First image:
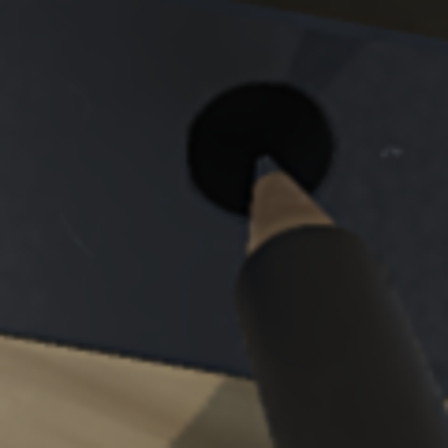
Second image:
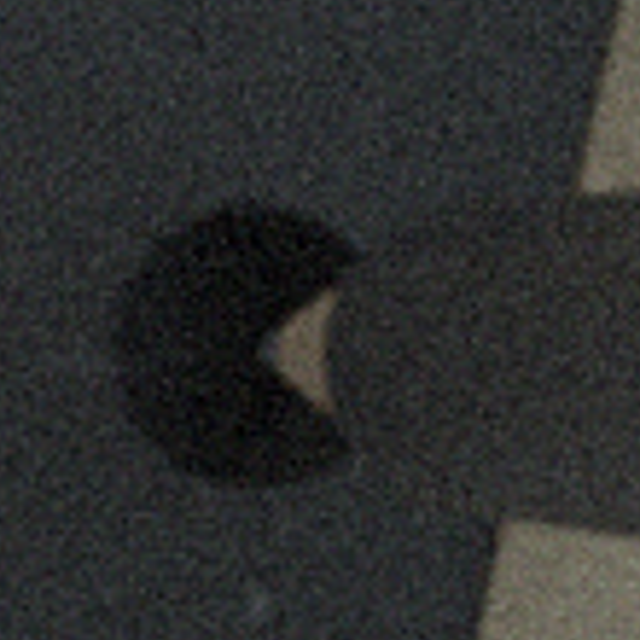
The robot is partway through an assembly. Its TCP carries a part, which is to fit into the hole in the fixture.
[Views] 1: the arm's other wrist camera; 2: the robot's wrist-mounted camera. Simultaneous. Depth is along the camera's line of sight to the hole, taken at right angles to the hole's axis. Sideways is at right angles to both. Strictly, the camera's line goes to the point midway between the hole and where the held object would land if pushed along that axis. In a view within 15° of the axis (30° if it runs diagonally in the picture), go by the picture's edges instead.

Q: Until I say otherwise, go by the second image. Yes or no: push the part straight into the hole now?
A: Yes. It's lined up and straight, so guide it straight in.
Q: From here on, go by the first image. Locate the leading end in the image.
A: (264, 162)
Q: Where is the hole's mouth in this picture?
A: (260, 153)
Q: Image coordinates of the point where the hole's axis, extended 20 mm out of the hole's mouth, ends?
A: (292, 242)
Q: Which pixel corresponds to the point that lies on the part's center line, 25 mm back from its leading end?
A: (306, 280)
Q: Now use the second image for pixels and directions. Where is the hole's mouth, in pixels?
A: (260, 348)
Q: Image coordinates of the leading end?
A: (274, 350)
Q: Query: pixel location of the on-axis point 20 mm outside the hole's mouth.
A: (397, 354)
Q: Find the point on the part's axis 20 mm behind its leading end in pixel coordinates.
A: (414, 355)
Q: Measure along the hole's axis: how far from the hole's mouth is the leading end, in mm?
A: 2.3 mm
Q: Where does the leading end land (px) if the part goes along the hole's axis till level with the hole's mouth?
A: (260, 349)
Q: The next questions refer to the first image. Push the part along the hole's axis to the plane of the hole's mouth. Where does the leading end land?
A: (261, 153)
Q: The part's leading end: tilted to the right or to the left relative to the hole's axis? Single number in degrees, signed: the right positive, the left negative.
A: 0
